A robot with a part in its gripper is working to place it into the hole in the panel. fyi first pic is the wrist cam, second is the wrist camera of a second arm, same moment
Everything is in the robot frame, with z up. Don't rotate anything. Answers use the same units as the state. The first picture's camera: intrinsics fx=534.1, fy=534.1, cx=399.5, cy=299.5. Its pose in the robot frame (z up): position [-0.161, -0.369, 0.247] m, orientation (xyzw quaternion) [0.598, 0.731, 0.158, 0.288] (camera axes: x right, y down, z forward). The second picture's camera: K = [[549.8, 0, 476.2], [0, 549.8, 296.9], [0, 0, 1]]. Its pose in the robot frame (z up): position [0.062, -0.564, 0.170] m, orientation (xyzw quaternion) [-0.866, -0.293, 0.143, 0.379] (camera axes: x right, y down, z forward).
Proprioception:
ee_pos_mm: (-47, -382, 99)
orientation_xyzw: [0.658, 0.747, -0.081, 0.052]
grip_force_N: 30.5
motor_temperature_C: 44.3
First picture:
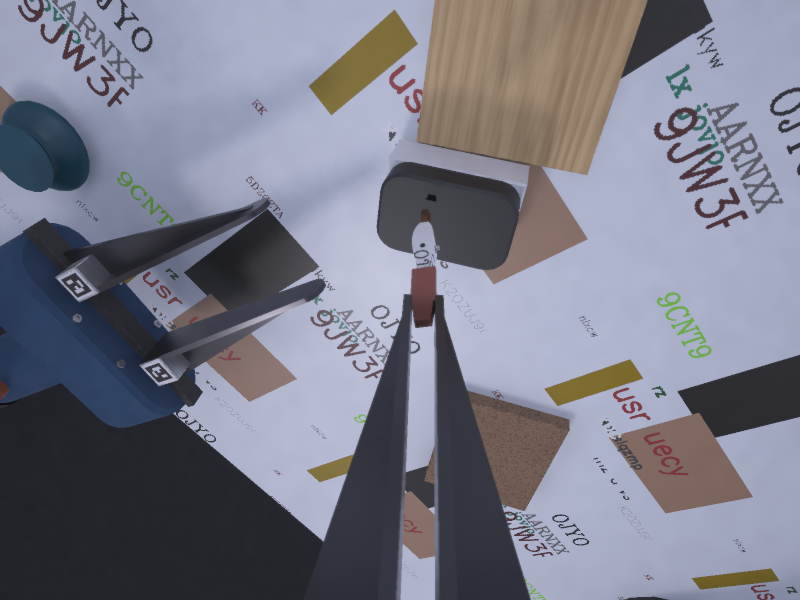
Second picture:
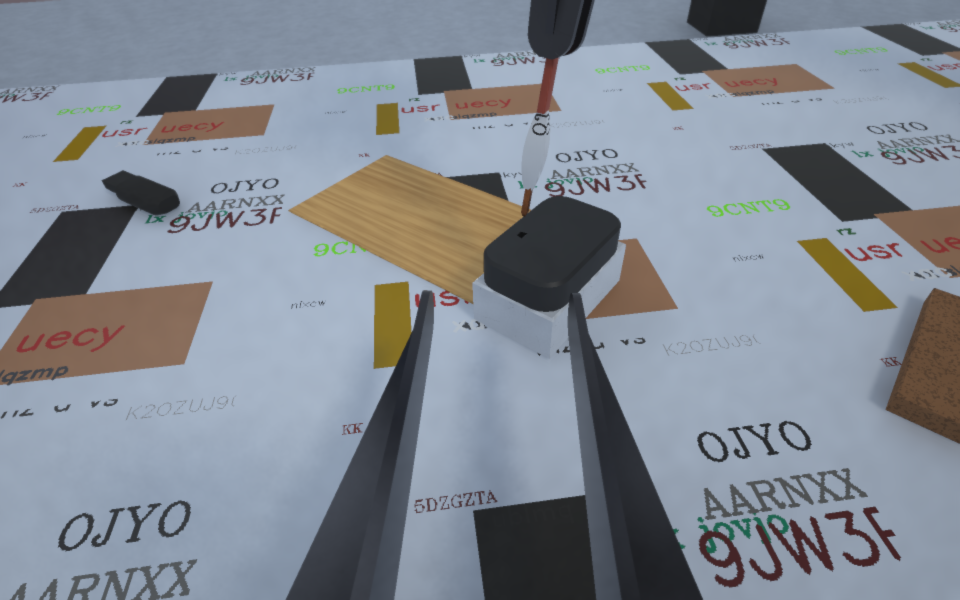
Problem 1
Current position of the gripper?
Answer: (-47, -382, 99)
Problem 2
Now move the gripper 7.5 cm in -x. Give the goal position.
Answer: (-122, -382, 99)
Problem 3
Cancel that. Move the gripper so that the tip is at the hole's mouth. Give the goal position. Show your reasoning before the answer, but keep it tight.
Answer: Now at (-47, -382, 99)
Move by (-1, 1, -11)
x: -47 - 1 = -48
y: -382 + 1 = -381
z: 99 - 11 = 88
Final answer: (-48, -381, 88)
